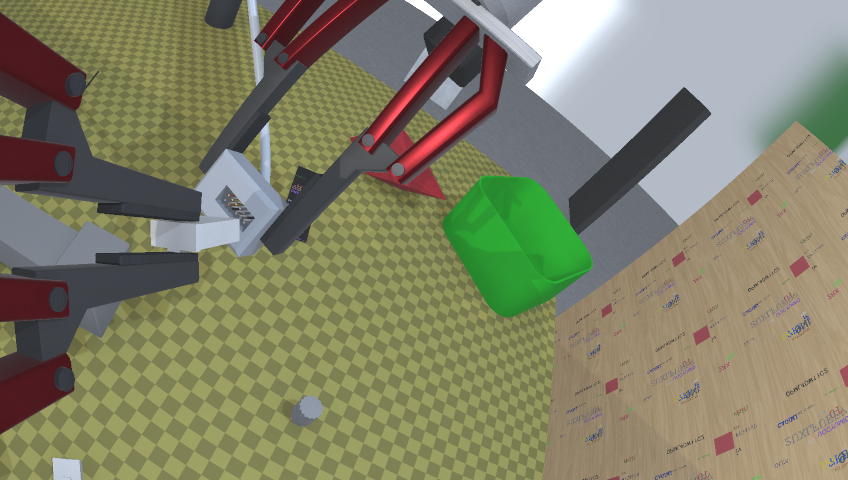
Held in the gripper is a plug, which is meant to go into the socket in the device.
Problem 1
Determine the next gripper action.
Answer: Tilt the plug's tail end 4.2° up in the image and 4.0° towards the camera, pivoting on its leading end. Roll it 40.5° clockwise, as seen from its tail end. Move the plug 7.0 mm up in the image and 3.2 mm away from the camera. Then push it straight in.
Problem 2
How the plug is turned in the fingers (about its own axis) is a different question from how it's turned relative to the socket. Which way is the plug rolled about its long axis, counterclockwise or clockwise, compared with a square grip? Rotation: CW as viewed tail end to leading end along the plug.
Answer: clockwise
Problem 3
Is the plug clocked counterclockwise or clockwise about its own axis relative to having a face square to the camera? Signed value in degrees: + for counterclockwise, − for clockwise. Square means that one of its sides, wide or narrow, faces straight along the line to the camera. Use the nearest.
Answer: -11.3
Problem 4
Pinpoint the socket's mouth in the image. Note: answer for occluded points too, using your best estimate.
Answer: (234, 208)
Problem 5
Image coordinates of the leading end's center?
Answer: (219, 227)
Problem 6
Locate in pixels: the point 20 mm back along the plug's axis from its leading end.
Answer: (181, 233)
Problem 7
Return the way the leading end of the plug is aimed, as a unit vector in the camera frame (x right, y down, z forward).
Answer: [0.14, -0.12, 0.98]
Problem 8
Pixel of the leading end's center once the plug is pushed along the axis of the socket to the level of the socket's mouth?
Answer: (241, 227)
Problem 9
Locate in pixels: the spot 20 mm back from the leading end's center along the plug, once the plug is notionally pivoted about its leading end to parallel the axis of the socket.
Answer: (185, 229)
